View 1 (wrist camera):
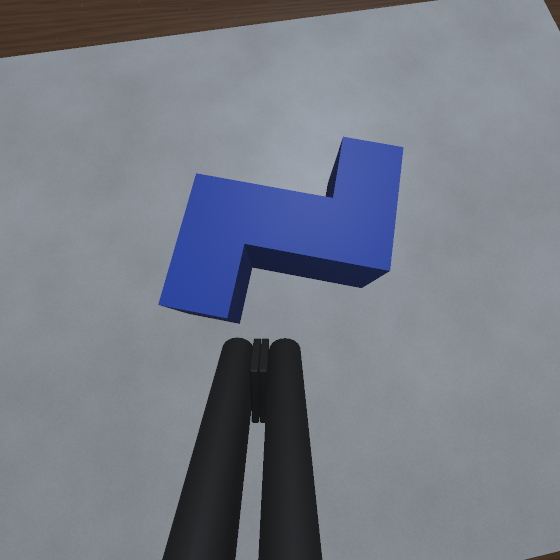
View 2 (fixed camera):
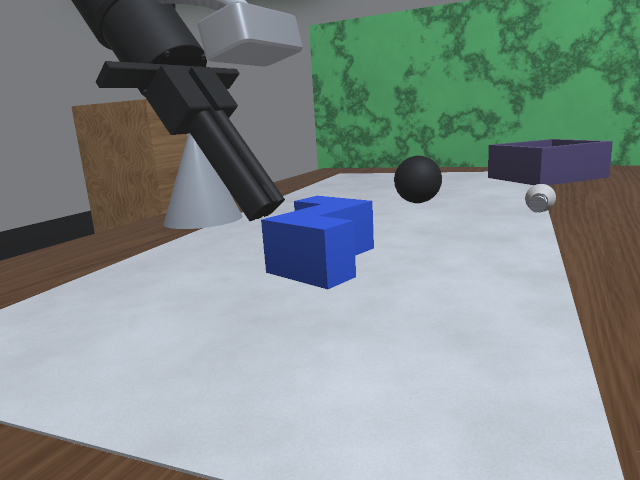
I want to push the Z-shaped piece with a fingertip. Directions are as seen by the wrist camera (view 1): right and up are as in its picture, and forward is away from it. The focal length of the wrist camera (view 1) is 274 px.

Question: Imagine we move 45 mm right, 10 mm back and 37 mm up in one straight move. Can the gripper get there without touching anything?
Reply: Yes.
